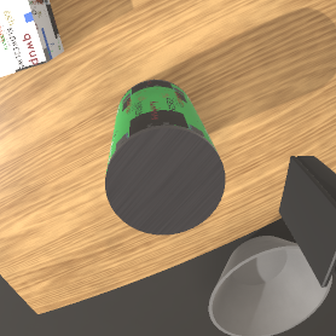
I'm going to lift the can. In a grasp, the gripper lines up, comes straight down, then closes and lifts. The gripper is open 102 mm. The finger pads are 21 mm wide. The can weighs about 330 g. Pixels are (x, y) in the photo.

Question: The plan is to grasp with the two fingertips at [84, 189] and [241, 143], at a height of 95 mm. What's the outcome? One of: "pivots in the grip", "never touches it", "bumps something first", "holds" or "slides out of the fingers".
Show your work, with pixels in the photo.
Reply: Way in: clear.
The fingers overlap it by 27 mm from their tips.
Width at the pads: 65 mm
Once gripped, the pads press on it head-on.
Weight: about 330 g
Center of mass: [159, 143], 1 mm horizontally from the middle of where it's gripped
The pads can hold that.
Answer: holds
